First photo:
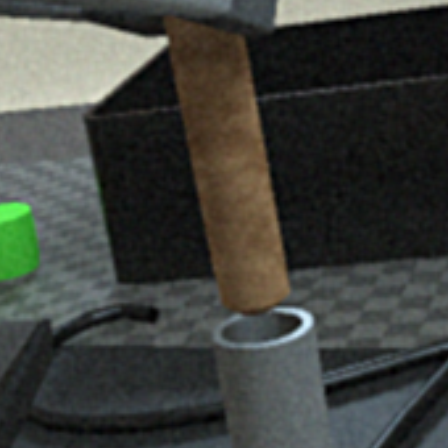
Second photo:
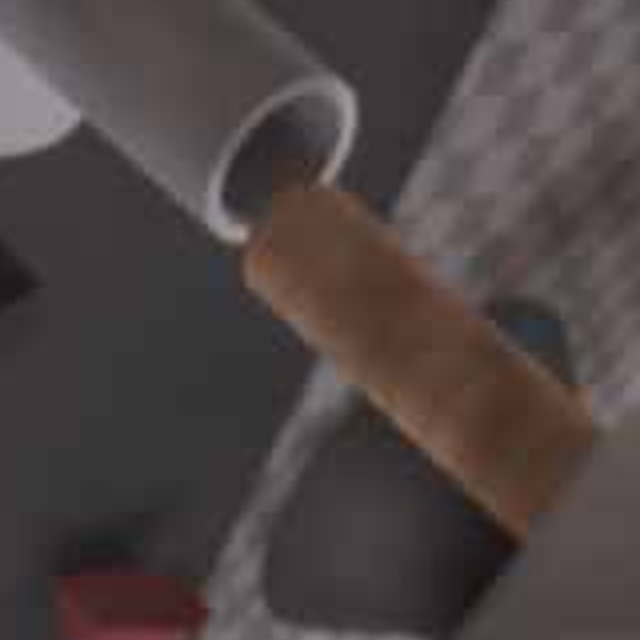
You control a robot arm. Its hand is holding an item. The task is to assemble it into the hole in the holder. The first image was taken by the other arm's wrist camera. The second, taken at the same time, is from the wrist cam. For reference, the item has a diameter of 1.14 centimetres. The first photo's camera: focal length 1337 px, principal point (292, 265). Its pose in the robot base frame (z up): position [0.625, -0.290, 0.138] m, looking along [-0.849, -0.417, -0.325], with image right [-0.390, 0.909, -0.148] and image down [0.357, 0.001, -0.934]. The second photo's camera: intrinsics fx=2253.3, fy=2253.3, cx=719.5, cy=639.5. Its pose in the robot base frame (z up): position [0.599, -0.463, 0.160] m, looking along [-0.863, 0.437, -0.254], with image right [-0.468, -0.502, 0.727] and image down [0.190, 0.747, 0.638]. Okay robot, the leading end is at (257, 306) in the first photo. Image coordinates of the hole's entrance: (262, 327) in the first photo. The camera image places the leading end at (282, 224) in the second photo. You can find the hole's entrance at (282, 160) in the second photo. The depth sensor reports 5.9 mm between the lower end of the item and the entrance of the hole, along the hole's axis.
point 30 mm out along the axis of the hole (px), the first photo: (233, 156)
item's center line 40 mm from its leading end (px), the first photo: (211, 69)
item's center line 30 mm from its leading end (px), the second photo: (519, 443)
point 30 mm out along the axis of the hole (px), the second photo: (524, 369)
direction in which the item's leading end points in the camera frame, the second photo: [-0.70, -0.65, 0.29]
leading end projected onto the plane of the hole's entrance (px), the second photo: (235, 183)
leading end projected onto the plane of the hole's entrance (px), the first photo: (262, 339)

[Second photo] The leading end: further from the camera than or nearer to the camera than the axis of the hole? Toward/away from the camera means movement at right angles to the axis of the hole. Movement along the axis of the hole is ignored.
nearer

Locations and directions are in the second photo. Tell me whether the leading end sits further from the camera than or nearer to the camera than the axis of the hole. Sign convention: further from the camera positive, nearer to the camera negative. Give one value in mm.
-3.4

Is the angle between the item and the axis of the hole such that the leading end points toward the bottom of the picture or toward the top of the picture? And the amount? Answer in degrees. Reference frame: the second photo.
up, 1.3°

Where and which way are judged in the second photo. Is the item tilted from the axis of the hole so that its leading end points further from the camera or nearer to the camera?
further
